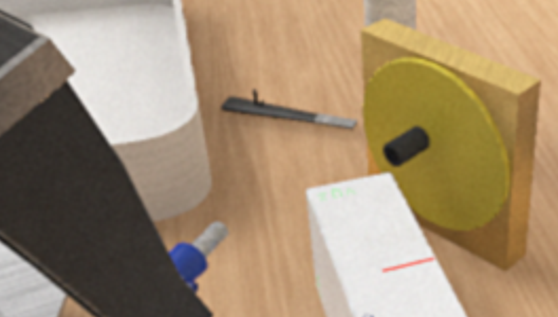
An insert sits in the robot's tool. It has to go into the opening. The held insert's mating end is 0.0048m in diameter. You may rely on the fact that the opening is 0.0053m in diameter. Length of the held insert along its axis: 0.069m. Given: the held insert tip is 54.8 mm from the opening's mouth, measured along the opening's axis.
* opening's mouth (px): [391, 155]
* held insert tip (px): [220, 229]
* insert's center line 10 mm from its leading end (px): [195, 254]
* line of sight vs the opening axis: 53.5°
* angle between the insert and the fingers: 68.2°
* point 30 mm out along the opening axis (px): [313, 204]
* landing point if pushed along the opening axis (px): [378, 136]
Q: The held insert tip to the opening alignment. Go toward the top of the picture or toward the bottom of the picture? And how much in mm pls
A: down, 7 mm
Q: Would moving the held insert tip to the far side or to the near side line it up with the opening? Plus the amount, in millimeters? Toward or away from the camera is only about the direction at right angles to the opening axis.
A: near side, 1 mm
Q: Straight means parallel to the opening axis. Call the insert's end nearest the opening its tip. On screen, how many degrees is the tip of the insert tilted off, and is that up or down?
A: 11.0°, up
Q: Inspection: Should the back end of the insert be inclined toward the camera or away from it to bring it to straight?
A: The back end should be inclined 14.7° away from the camera.
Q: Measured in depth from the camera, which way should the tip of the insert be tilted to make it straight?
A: Toward the camera
